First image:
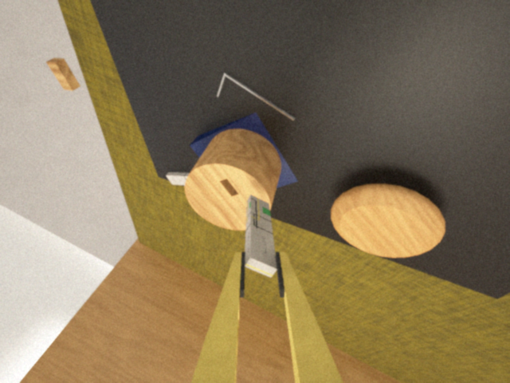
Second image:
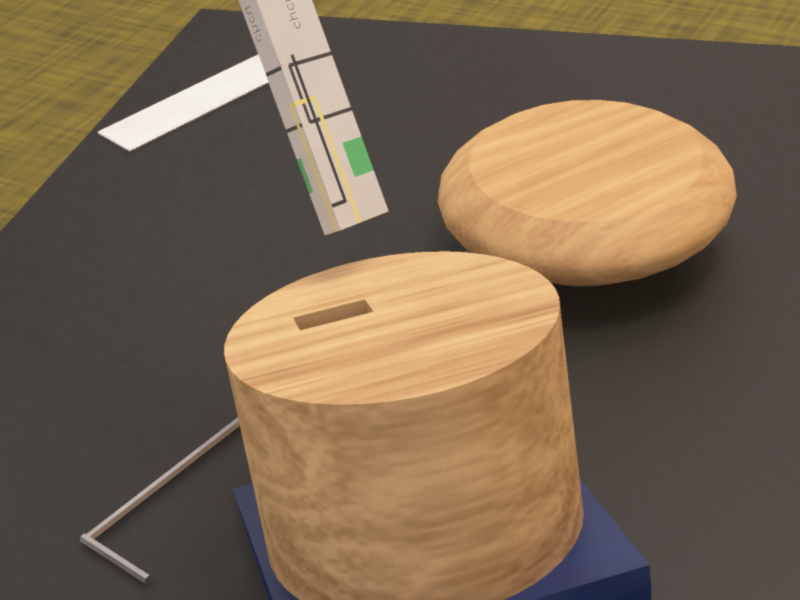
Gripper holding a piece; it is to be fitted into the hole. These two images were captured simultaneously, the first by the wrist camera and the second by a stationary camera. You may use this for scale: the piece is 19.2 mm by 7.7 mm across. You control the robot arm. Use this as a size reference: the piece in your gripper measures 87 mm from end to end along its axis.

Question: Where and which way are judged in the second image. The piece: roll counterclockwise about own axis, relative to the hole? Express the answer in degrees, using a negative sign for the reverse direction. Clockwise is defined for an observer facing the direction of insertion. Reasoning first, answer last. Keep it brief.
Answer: Across its leading end, its midline runs from (332, 232) to (380, 213)
Matched to the hole, that would run from (326, 234) to (387, 211)
So it's rolled about 31° counterclockwise
Final answer: +31
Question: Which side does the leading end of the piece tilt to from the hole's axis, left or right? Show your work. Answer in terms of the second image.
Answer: Leading end at (356, 223)
50 mm back along its center line: (296, 59)
If it were straight, that would be at (328, 56)
The difference has a component of 31.0 px left
At about 3.56 px/mm, that's 31.0 / 3.56 = 8.7 mm
Its back end leans asin(8.7 / 50) = 10° that way, so its leading end points right
Final answer: Right
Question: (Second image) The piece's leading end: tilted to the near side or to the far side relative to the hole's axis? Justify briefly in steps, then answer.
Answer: If it were straight, the piece would be seen about 69° from end-on
It's seen about 88° from end-on
Its back end leans 88 - 69 = 19° to the far side, so its leading end points to the near side
Final answer: Near side
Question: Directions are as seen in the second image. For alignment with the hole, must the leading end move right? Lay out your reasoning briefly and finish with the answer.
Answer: Leading end at (356, 223), hole at (332, 314)
Gap along the axis ≈ 13.9 mm
Pushed straight in, it lands at (364, 266)
Its miss has a component of 39.2 px right
Scale that way ≈ 3.52 px/mm
Offset = 39.2 / 3.52 = 11.1 mm
Final answer: No
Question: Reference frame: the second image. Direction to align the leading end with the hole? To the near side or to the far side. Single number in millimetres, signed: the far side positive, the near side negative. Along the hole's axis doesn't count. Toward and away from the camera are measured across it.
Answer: -29.7
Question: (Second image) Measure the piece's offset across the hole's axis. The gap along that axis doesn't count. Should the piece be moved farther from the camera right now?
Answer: No
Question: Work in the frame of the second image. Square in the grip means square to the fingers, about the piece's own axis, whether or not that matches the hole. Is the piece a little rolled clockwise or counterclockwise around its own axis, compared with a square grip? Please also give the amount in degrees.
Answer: 28 degrees clockwise
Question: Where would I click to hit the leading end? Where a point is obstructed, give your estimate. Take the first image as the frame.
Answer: (257, 202)
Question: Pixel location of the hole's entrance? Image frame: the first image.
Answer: (229, 187)
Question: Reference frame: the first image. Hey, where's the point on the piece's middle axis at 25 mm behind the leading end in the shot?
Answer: (258, 216)
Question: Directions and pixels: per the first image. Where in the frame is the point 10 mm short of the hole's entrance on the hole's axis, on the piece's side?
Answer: (226, 194)
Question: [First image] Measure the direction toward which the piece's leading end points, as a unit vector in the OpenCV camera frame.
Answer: [-0.01, -0.44, 0.90]
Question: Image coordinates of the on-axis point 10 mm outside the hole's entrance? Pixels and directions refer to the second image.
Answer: (326, 281)
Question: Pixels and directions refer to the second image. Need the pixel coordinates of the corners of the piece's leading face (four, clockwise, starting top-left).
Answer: (324, 235), (372, 216), (388, 211), (340, 230)
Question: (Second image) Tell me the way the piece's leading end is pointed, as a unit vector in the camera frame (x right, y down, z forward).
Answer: [0.34, 0.94, 0.09]
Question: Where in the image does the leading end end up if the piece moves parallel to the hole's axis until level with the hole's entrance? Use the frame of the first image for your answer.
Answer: (261, 192)
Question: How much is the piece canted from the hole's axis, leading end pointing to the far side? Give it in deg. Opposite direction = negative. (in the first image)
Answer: +20
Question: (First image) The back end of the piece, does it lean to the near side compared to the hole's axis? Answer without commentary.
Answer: Yes
